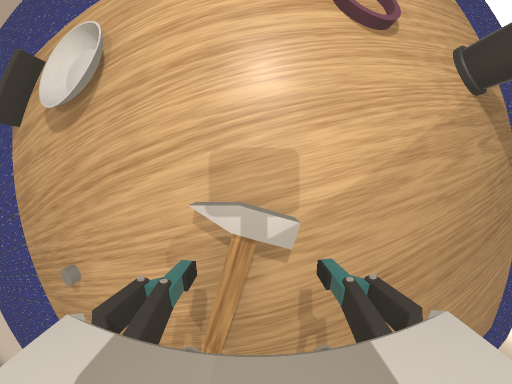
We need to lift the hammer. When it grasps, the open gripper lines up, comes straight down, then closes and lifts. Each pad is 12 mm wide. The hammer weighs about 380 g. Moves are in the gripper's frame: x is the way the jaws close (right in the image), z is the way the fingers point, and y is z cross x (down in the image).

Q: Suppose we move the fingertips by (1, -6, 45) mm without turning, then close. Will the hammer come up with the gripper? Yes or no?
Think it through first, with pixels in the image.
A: Open fingertips: (210, 241) and (304, 240)
Their height above the table: 10 mm
Way in: clear.
The fingers overlap it by 14 mm from their tips.
Width at the pads: 56 mm
Once gripped, the pads press on it about 15° from head-on.
Weight: about 380 g
Center of mass: (247, 239), 16 mm horizontally from the middle of where it's gripped
The pads can hold that.
Answer: Yes

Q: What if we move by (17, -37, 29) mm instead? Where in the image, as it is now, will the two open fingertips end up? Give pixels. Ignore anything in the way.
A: (223, 210) and (328, 209)

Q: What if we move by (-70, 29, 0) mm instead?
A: (124, 289) and (219, 302)

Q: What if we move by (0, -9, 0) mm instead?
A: (195, 256) and (317, 255)
